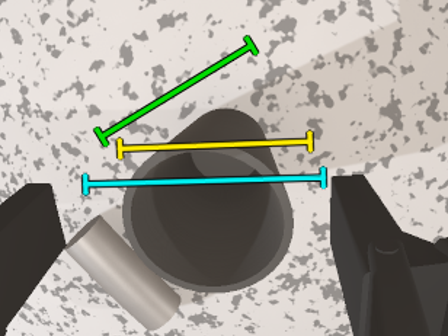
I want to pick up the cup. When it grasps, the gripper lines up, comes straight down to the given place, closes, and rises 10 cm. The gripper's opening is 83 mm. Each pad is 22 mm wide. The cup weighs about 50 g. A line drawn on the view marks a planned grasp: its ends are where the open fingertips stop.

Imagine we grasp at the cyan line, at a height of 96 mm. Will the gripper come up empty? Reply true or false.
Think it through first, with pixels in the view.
Open fingertips: (85, 184) and (323, 177)
Way in: clear.
Between the pads: nothing. They close 9 mm short of it.
Answer: true
